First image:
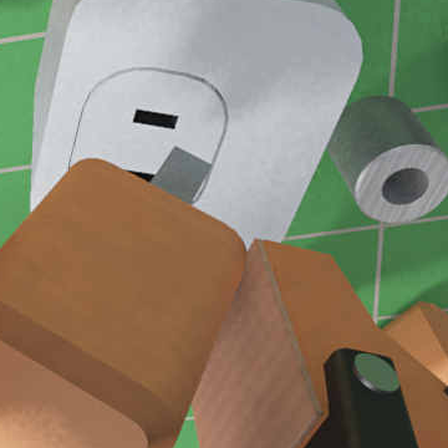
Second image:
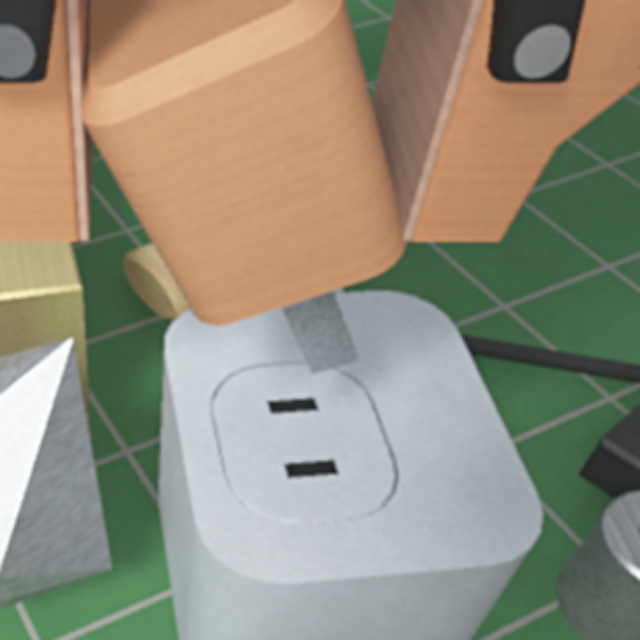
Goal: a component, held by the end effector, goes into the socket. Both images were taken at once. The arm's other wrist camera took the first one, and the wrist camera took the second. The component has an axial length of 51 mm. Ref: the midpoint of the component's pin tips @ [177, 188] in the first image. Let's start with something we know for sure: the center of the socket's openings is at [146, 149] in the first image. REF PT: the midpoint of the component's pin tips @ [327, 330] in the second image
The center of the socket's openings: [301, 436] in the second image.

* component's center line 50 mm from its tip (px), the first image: [33, 425]
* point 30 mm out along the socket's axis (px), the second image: [339, 277]
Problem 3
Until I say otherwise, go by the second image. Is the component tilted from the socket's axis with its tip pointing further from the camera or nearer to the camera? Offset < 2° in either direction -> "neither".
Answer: further
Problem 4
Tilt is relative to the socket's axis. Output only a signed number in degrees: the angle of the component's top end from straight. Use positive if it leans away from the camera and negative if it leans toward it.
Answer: -12
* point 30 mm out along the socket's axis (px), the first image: [167, 263]
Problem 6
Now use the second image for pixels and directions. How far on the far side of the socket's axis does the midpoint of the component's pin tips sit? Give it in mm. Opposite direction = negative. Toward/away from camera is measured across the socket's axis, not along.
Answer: 4.9
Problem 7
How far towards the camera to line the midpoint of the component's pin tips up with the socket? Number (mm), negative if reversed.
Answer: 4.9
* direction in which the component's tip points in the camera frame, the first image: [0.42, -0.44, 0.80]
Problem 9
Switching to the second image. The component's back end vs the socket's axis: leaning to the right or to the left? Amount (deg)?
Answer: left, 23°
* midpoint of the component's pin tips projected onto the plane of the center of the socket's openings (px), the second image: [308, 413]
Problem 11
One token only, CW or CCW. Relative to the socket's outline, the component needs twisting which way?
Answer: CCW
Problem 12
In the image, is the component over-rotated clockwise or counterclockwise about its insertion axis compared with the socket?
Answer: clockwise
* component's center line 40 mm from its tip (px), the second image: [230, 88]
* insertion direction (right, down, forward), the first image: [-0.01, -0.54, 0.84]
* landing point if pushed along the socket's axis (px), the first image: [163, 130]
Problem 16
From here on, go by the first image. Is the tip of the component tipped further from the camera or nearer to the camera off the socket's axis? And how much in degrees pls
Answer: further, 10°
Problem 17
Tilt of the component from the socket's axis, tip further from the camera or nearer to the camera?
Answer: further
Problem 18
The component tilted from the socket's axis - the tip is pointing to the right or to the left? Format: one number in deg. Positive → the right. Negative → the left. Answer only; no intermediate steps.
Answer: 24
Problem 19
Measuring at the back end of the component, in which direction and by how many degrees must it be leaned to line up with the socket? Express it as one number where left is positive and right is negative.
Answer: -24°
